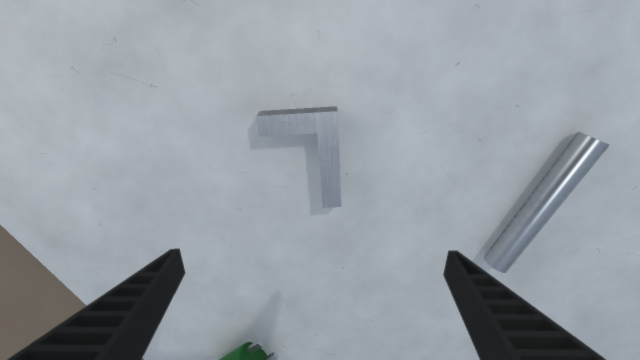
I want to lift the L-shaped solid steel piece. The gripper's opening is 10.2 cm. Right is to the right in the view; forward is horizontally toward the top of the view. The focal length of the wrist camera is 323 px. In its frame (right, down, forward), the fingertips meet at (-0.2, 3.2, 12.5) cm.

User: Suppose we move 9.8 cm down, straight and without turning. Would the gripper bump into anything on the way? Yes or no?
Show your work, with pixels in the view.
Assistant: Path of the gripper's tip: (313, 261) to (317, 162)
Height above the table: 12.4 cm to 2.6 cm
Nothing is in the way.
Answer: No
